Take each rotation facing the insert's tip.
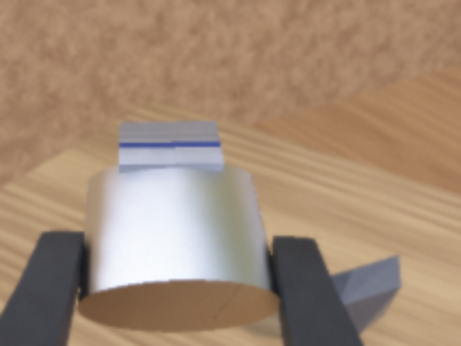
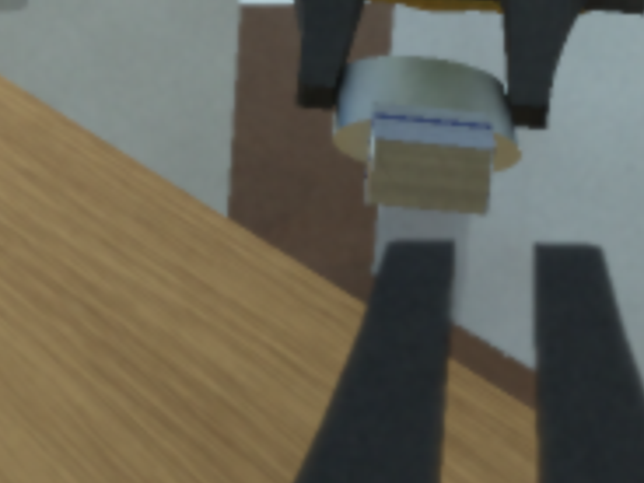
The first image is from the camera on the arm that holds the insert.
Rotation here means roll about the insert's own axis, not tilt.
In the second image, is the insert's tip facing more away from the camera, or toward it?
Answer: Toward
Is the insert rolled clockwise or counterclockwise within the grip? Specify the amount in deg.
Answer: Clockwise, 1.1°
